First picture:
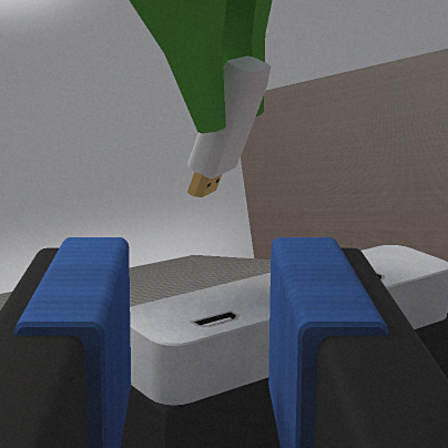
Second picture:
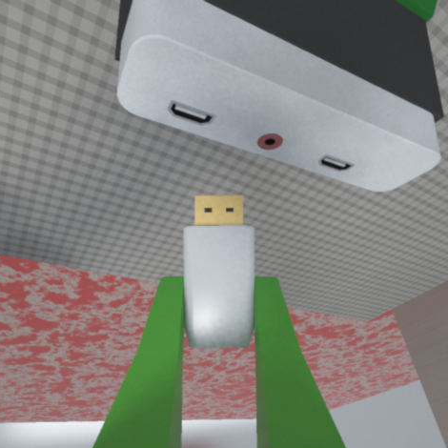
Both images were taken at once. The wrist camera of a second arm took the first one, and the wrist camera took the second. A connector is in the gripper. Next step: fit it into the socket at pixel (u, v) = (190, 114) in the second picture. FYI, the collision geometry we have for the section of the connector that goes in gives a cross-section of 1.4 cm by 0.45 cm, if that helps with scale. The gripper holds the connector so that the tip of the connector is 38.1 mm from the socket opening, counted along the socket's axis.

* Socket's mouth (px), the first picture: [217, 319]
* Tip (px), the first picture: [203, 191]
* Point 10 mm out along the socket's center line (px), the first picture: [217, 290]
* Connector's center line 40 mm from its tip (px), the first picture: [244, 76]
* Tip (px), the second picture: [219, 196]
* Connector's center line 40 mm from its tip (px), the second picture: [219, 330]
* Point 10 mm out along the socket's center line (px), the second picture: [190, 139]
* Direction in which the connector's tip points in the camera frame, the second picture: [0.00, -1.00, -0.06]
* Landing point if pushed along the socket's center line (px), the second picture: [218, 90]
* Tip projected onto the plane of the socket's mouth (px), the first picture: [200, 302]

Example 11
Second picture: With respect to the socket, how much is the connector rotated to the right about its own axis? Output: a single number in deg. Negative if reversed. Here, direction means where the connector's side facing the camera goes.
-27

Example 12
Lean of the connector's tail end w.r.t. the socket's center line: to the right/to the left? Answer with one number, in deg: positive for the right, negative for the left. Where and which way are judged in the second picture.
1

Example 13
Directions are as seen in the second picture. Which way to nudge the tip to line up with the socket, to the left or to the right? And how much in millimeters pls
Left, 9.3 mm

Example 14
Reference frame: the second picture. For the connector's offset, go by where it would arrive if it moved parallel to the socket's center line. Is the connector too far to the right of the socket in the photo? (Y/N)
Y

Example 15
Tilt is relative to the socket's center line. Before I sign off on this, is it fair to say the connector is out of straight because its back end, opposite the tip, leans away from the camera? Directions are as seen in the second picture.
Yes

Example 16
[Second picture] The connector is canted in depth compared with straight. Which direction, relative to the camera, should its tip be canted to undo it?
Away from the camera

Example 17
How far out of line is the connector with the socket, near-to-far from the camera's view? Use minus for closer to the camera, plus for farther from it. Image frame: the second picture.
-11.5 mm

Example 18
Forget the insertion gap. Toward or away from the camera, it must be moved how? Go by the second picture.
Away from the camera

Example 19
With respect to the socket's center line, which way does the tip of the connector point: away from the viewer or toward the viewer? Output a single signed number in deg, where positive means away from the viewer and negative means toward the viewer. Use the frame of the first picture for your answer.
9

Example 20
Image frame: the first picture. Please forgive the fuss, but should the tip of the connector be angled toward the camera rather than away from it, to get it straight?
Yes
